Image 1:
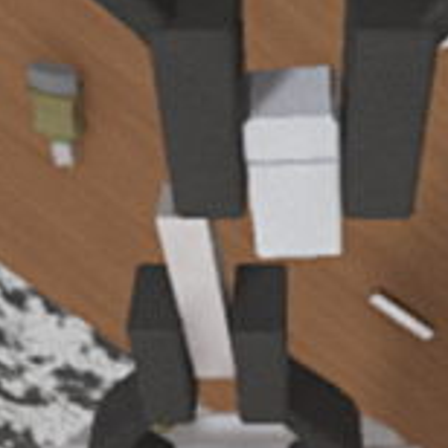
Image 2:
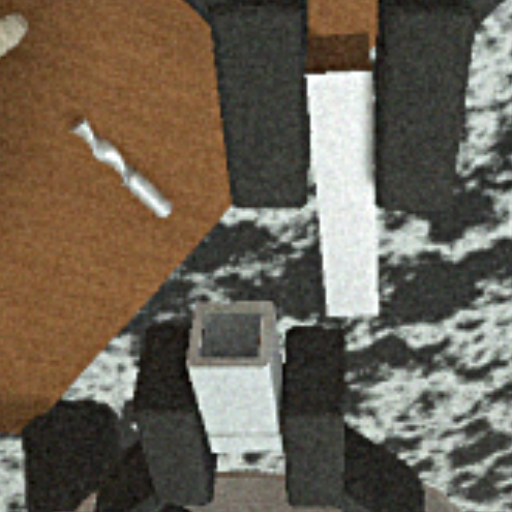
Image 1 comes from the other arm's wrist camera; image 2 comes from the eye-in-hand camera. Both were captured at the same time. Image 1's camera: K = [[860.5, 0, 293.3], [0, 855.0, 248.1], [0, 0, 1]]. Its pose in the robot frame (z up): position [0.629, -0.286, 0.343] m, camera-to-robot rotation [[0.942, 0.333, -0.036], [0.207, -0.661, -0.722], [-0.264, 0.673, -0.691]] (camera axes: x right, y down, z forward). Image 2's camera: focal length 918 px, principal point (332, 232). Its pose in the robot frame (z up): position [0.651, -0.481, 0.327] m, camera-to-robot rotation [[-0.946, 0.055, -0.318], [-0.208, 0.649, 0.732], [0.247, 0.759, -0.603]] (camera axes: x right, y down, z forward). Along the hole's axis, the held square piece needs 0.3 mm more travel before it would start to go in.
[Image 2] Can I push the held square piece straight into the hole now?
Not yet. Roll the held square piece 3° clockwise, as seen from its back end. Shift the held square piece 17.9 mm left and 3.5 mm towards the camera. Then guide it straight in.
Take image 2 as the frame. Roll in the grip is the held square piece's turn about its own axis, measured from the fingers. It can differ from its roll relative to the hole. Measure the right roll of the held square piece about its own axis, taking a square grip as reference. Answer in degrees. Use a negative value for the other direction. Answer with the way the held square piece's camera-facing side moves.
+3
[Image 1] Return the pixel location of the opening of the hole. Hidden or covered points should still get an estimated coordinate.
(299, 224)
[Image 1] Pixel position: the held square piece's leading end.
(184, 200)
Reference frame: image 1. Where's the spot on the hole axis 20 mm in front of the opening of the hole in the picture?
(305, 308)
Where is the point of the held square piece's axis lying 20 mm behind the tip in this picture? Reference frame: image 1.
(202, 283)
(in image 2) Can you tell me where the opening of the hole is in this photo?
(231, 333)
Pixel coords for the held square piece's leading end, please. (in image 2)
(351, 296)
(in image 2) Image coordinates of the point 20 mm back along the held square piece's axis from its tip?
(346, 198)
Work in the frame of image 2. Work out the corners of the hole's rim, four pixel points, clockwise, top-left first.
(205, 311), (261, 310), (257, 356), (199, 357)
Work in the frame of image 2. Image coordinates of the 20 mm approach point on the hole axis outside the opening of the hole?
(210, 238)
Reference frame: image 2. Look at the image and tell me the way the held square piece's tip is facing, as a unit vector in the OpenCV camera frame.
[0.05, 0.68, 0.73]
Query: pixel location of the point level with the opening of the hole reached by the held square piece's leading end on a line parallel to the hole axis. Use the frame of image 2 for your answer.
(351, 297)
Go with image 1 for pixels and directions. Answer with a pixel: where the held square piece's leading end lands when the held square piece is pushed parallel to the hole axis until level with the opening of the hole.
(183, 198)
